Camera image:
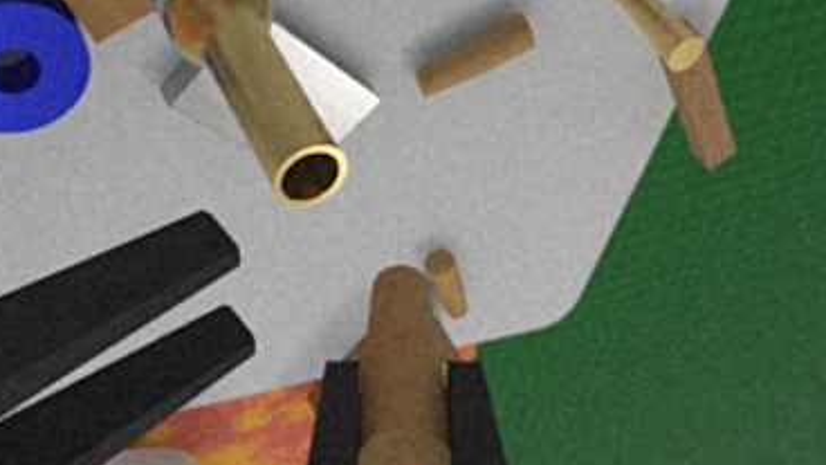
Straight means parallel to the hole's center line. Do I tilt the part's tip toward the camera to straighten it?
Yes.
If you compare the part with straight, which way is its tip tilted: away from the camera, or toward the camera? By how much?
Away from the camera, 22 degrees
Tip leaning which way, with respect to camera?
Away from the camera.
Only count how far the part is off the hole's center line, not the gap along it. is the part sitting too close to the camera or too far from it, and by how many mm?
too close to the camera, 13.7 mm
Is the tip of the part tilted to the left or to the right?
The tip is tilted to the right.
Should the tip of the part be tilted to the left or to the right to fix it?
The tip should be tilted to the left.
